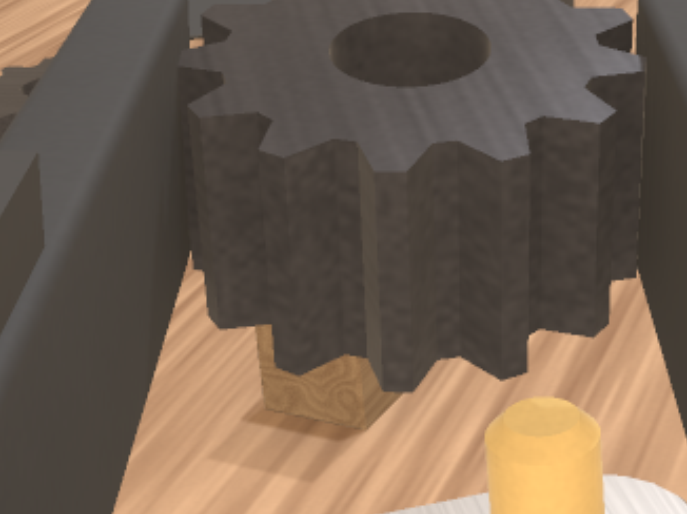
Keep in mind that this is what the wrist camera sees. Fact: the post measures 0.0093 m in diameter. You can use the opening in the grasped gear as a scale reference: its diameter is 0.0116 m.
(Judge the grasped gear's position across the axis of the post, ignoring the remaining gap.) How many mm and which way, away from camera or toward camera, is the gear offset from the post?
2.2 mm toward the camera.
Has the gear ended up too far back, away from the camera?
No
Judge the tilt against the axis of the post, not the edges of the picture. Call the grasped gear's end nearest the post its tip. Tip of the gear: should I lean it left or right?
Right.
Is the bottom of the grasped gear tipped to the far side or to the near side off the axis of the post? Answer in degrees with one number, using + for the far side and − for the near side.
10
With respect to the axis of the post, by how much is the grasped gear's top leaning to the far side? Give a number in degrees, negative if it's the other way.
-10
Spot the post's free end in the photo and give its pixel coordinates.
(541, 416)
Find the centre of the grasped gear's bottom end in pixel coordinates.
(415, 250)
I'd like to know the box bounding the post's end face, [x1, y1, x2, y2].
[503, 396, 579, 436]
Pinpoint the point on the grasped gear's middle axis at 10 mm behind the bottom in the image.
(412, 136)
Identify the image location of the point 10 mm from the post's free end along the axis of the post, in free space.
(534, 303)
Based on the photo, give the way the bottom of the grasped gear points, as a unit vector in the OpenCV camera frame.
[0.01, 0.89, 0.45]
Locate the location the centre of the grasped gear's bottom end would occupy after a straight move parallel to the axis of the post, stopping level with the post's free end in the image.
(432, 438)
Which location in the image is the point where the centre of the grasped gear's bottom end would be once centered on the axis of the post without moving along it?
(529, 230)
